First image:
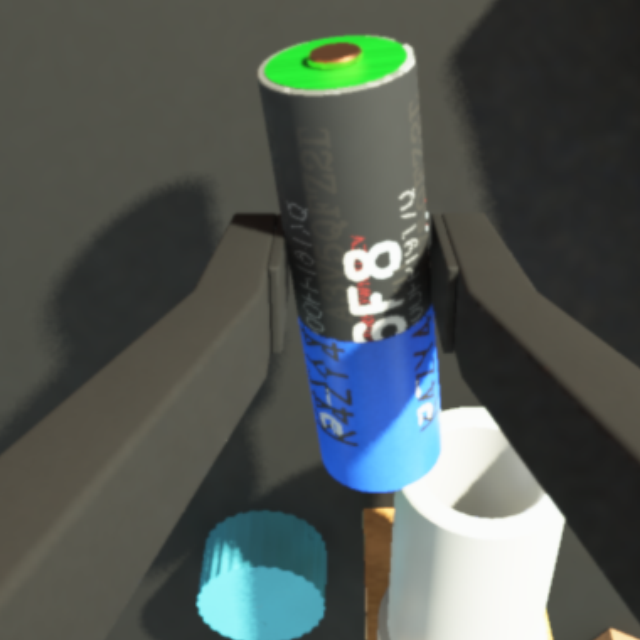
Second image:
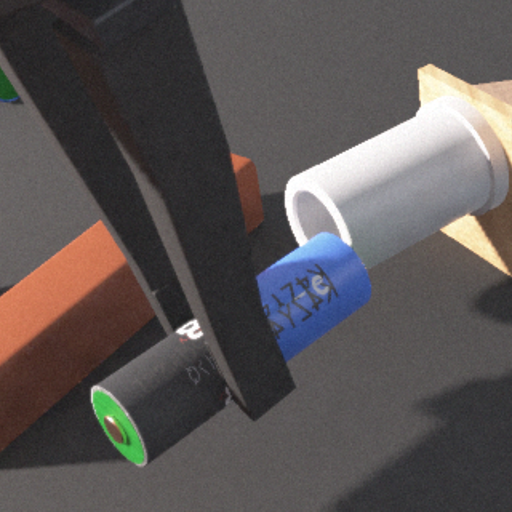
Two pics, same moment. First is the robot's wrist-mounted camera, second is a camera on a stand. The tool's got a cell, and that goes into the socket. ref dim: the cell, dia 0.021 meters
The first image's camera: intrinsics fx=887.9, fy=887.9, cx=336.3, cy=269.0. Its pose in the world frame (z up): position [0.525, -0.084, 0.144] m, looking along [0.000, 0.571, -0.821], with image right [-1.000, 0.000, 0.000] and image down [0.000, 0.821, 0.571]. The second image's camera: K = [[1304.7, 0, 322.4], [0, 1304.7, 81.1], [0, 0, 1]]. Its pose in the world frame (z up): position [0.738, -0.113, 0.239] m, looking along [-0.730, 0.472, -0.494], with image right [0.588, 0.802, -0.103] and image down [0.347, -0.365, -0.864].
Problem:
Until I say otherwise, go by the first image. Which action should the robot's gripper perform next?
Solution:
Tilt the cell's back end 7° to the right, pivoting on its leading end. Shift the cell 17.8 mm to the right and 3.3 mm further from the camera. Then slide it straight in.
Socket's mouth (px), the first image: (482, 466)
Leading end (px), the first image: (381, 447)
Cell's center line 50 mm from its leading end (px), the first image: (351, 194)
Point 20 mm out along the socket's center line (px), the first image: (494, 382)
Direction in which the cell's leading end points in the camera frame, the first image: [0.11, 0.83, 0.54]
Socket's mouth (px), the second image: (317, 230)
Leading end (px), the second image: (342, 268)
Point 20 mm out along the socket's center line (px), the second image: (255, 262)
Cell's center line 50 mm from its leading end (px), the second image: (187, 378)
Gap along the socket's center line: 5.3 mm
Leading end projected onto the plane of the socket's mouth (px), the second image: (359, 259)
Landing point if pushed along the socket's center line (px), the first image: (380, 469)
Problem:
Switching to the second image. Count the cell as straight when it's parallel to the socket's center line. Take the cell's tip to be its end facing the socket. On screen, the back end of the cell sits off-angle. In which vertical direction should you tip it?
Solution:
Up
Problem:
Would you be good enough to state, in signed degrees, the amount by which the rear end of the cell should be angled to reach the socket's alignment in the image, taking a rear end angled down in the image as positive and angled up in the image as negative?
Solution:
-6°
